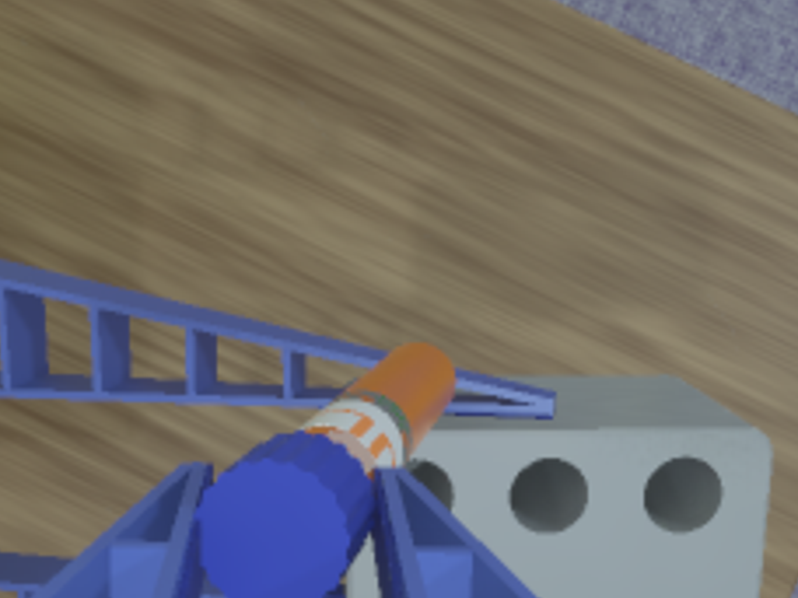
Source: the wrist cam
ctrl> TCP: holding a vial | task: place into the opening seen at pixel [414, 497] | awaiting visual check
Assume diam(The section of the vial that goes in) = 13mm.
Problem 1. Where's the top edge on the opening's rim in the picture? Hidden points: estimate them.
(415, 458)

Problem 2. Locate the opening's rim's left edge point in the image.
(375, 497)

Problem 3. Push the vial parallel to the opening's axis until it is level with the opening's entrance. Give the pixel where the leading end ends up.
(417, 378)

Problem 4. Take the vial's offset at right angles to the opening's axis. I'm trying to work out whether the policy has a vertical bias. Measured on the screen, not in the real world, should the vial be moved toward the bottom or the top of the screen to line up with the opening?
Bottom

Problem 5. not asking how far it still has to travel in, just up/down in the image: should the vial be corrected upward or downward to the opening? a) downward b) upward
a

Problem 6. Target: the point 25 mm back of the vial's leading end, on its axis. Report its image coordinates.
(392, 407)

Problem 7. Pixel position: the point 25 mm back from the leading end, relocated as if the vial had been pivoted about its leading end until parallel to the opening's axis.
(432, 411)

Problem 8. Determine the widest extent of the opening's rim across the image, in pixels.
79 px

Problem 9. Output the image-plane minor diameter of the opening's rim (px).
75 px

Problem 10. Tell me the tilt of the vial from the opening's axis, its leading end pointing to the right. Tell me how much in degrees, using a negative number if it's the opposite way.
14

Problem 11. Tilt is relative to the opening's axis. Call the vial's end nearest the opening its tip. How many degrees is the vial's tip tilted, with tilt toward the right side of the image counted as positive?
14°

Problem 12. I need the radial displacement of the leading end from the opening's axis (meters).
0.021 m
